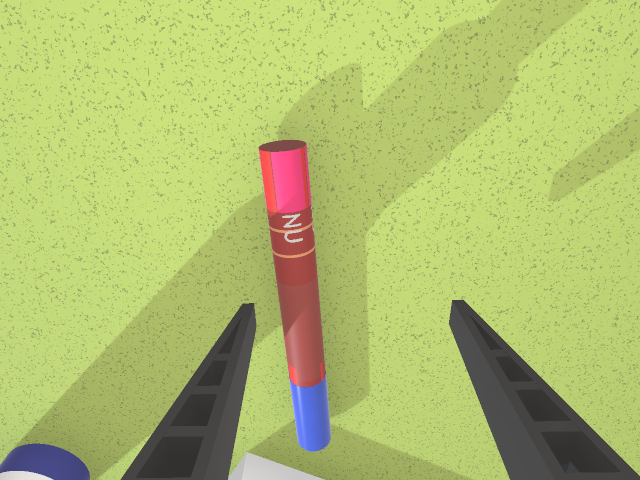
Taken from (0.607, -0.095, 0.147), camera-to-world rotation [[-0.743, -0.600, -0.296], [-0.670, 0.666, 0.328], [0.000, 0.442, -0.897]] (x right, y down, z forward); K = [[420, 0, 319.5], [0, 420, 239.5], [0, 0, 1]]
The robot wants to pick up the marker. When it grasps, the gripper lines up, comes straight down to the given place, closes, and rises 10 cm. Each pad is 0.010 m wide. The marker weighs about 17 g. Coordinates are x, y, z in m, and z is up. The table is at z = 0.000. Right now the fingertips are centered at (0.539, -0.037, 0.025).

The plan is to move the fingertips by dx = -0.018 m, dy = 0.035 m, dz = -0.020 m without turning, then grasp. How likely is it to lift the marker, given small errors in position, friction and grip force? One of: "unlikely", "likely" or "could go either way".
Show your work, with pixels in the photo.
Open fingertips: (243, 358) and (402, 356)
Their height above the table: 0.005 m
Way in: clear.
The fingers overlap it by 0.011 m from their tips.
Width at the pads: 0.017 m
Once gripped, the pads press on it head-on.
Weight: about 17 g
Center of mass: (301, 318), 0.023 m horizontally from the middle of where it's gripped
The pads can hold that.
Answer: likely

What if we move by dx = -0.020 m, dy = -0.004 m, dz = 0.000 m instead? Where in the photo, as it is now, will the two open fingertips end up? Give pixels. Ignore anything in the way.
(306, 338) and (495, 335)

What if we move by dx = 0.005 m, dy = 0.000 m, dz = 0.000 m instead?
(243, 306) and (440, 303)
